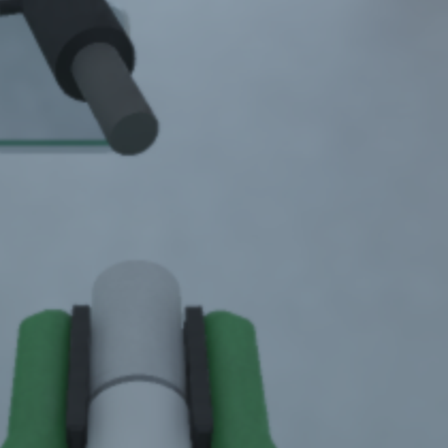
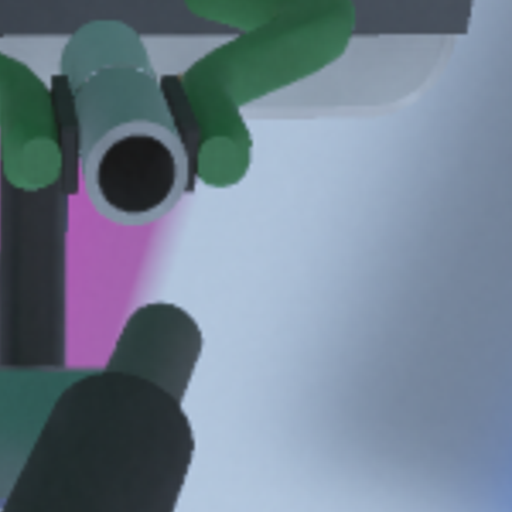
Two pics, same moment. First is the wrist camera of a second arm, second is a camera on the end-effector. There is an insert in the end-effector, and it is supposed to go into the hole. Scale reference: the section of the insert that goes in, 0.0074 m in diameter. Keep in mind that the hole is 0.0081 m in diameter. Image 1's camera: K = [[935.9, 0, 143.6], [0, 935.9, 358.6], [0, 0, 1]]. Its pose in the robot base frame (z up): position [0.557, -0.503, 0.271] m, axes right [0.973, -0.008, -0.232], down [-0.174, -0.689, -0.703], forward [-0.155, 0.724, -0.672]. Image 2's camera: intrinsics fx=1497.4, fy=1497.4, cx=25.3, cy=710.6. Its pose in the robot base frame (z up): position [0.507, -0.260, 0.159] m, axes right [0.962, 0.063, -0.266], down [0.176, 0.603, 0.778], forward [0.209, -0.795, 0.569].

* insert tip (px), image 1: x=134, y=134
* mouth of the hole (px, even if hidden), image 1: x=136, y=294
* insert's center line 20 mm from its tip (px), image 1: x=90, y=56
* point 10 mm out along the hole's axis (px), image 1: x=135, y=242
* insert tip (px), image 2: x=163, y=337
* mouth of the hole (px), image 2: x=136, y=174
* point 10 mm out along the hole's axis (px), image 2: x=147, y=211
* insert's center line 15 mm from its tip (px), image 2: x=127, y=423
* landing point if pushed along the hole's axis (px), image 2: x=133, y=228
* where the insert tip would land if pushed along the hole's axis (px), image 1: x=136, y=257
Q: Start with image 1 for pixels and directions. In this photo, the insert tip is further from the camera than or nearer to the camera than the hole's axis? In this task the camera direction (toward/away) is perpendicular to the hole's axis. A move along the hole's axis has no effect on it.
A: nearer
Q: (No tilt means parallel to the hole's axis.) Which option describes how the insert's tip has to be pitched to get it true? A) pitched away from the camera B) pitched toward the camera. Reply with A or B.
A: B
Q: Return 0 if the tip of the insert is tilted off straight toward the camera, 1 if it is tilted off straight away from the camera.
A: 1
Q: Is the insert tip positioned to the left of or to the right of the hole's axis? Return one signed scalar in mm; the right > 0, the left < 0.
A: 0
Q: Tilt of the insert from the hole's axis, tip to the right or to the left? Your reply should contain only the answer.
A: right
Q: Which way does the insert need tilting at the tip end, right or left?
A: Left
